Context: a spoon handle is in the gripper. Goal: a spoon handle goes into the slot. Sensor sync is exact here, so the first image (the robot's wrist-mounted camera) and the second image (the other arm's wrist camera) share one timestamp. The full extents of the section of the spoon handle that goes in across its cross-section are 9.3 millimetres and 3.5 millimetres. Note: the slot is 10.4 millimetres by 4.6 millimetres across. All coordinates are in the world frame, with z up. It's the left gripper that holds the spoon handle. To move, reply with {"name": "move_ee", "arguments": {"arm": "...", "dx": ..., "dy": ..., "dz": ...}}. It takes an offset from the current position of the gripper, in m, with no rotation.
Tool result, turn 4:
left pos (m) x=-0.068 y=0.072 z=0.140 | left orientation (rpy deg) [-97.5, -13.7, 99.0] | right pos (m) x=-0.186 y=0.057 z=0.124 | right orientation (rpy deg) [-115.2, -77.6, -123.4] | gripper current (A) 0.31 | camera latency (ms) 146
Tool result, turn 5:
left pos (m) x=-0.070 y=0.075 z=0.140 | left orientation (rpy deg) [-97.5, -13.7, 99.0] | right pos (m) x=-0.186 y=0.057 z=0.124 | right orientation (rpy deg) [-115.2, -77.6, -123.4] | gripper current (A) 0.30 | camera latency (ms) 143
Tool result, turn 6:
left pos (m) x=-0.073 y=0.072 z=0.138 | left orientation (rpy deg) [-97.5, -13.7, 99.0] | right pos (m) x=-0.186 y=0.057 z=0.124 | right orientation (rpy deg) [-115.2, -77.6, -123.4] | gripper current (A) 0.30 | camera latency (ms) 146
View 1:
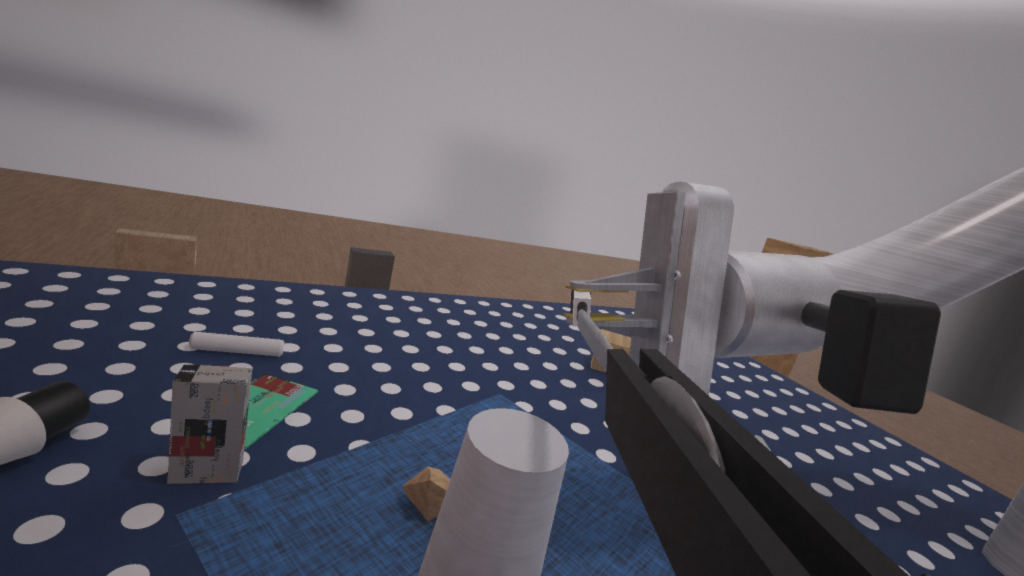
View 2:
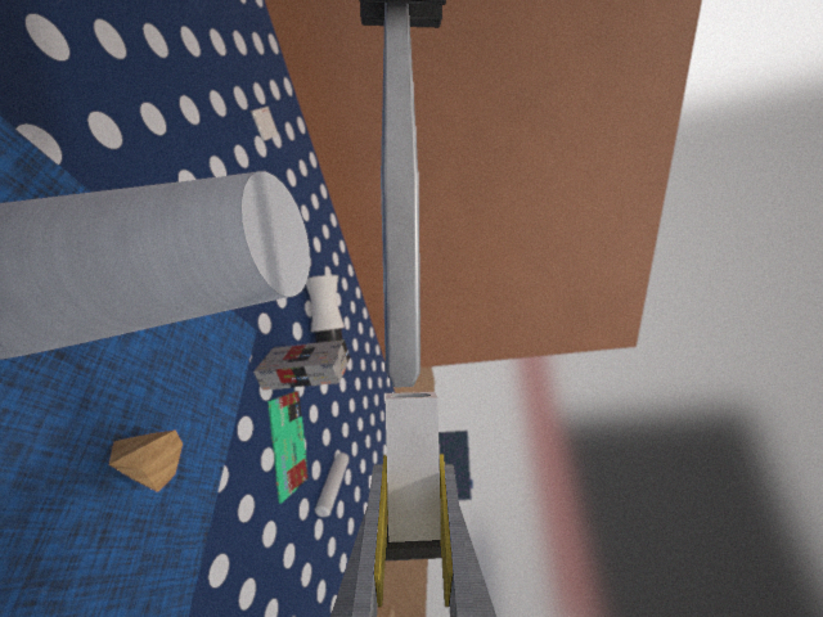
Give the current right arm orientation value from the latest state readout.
[-115.2, -77.6, -123.4]

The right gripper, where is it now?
x=-0.186 y=0.057 z=0.124
